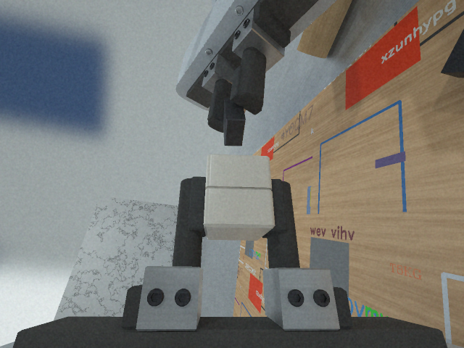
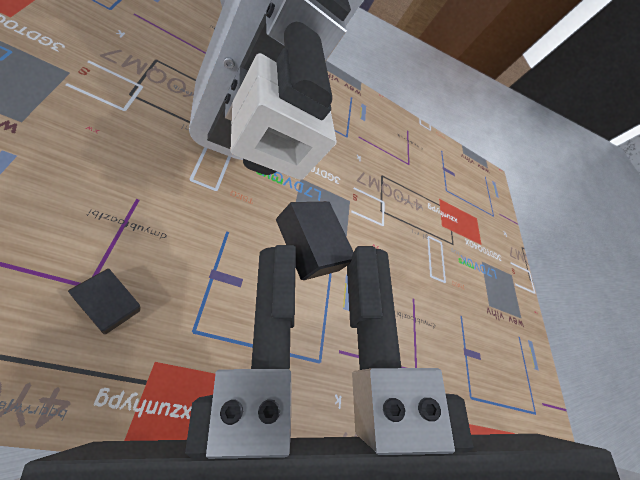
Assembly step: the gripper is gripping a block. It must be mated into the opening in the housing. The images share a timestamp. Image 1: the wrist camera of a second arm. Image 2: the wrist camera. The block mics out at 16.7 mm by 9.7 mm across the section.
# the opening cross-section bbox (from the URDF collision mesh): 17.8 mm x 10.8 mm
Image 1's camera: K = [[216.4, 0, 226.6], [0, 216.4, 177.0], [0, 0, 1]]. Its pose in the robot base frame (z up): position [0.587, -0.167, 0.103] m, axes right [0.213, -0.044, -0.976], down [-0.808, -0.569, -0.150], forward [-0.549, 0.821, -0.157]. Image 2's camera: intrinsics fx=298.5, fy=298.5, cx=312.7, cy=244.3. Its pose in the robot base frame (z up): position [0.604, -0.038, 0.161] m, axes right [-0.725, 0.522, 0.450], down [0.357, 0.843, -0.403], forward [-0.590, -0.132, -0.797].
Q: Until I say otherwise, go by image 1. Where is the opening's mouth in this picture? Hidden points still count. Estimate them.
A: (235, 172)
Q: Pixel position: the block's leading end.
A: (234, 133)
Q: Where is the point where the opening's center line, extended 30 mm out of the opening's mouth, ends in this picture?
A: (234, 118)
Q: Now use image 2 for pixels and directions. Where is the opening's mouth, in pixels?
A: (284, 147)
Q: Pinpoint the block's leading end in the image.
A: (302, 208)
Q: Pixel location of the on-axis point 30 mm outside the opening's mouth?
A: (289, 218)
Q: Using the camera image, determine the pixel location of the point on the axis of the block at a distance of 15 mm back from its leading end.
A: (320, 248)
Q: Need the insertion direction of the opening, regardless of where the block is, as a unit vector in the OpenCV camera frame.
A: [-0.10, -0.88, 0.47]
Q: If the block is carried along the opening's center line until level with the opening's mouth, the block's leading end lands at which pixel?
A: (296, 154)
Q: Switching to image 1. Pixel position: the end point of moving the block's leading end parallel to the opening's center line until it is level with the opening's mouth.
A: (234, 177)
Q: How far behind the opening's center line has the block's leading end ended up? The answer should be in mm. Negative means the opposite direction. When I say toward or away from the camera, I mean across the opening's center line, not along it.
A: 5.6
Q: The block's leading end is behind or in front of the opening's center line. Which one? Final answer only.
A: Behind
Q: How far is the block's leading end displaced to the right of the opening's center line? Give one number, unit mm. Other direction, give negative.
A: -0.2
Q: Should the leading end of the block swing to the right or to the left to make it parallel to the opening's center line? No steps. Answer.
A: Left
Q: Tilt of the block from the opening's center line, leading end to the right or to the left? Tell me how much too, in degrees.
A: 4° right
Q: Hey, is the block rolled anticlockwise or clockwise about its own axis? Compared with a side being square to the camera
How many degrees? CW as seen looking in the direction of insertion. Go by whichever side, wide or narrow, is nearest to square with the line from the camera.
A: 10° anticlockwise
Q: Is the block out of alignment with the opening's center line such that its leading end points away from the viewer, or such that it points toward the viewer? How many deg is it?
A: 20° toward
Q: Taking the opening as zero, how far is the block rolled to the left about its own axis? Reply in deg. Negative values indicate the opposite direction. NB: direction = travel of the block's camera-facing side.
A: -1
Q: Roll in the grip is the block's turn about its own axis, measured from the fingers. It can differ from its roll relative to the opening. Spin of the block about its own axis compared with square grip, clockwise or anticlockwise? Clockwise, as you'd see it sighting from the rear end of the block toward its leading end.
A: Clockwise
